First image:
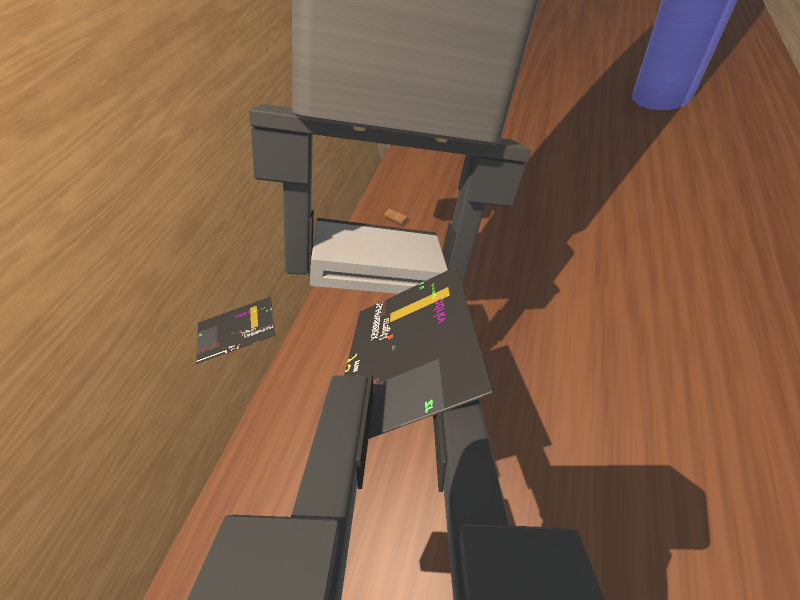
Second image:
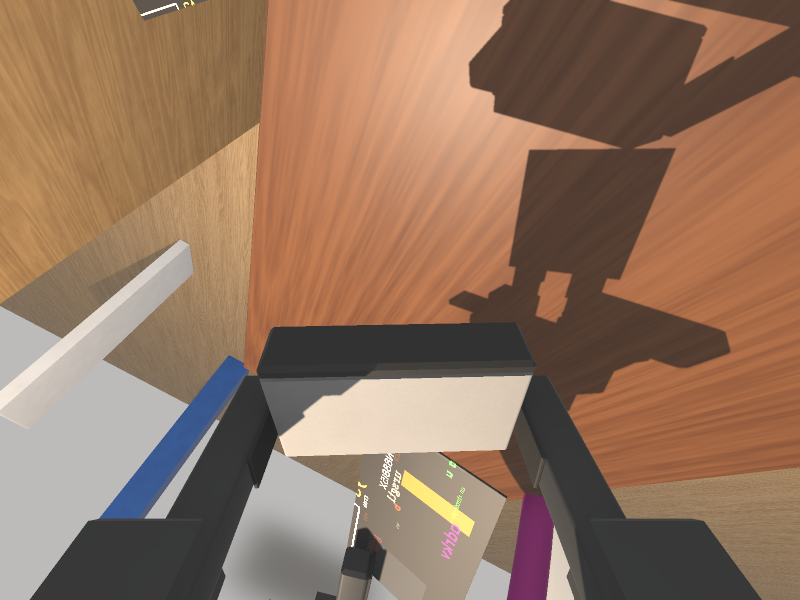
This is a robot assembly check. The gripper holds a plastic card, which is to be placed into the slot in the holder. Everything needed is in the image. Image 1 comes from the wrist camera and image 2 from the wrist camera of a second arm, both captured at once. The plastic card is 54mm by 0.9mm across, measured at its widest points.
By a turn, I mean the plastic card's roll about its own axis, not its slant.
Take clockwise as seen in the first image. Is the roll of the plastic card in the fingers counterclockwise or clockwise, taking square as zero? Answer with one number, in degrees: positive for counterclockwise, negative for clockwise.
+29
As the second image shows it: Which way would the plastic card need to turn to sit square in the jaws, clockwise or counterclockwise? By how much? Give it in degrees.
29° counterclockwise
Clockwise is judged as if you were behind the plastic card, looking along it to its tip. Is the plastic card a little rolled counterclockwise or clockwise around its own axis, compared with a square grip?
counterclockwise
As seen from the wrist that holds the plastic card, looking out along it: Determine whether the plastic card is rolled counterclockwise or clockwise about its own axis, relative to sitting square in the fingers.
counterclockwise
